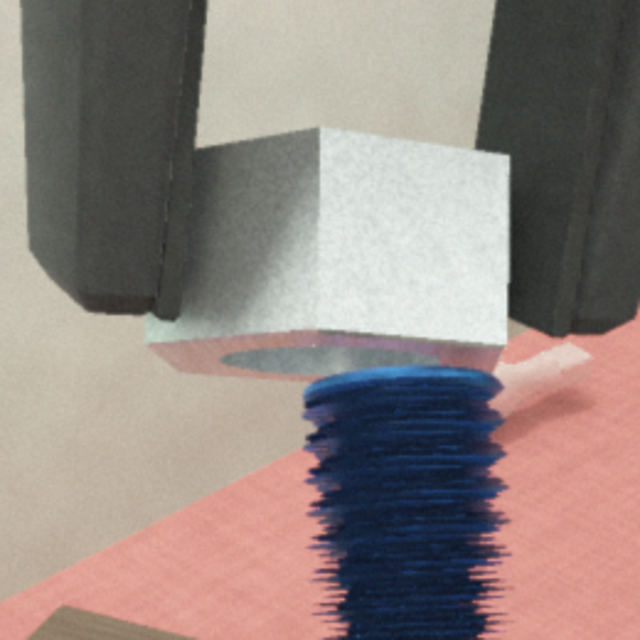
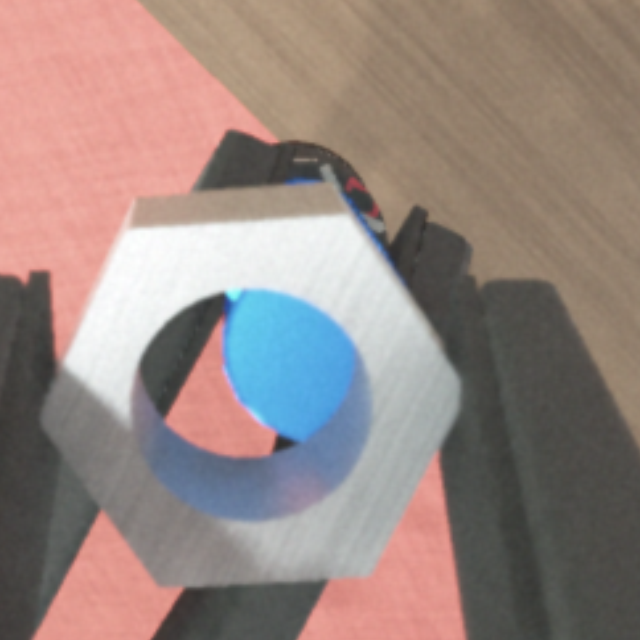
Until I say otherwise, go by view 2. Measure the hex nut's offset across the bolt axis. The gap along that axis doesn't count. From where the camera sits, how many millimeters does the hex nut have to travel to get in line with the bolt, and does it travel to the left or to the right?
6 mm, to the right
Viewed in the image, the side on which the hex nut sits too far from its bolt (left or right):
Left
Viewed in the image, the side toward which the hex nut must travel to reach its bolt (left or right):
Right
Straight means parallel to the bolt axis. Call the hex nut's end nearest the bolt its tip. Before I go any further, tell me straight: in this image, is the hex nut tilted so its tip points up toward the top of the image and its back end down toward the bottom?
Yes
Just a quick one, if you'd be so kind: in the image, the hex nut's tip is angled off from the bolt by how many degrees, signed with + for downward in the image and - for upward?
-4°
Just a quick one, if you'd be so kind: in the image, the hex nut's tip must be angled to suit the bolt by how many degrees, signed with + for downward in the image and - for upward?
+4°
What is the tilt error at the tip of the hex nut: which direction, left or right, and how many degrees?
Left, 2°
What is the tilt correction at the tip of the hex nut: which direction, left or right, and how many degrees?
Right, 2°
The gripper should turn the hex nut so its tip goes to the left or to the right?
So the tip goes to the right.
